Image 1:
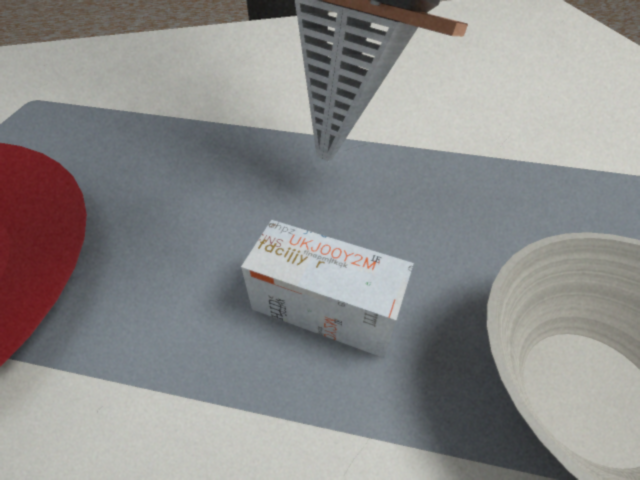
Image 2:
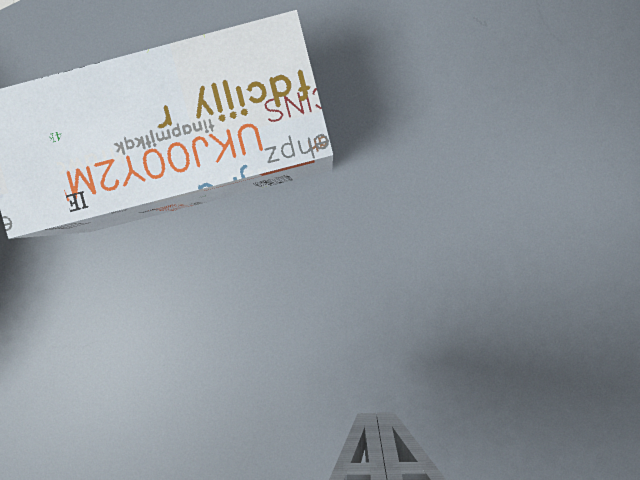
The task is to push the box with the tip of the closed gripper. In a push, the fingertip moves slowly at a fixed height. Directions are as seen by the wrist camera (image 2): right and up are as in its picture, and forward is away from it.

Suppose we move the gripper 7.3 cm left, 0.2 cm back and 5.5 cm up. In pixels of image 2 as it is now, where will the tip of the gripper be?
[66, 189]

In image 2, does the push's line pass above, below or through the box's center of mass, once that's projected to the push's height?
Below it

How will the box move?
It slides, and turns clockwise by about 15° (seen from above).
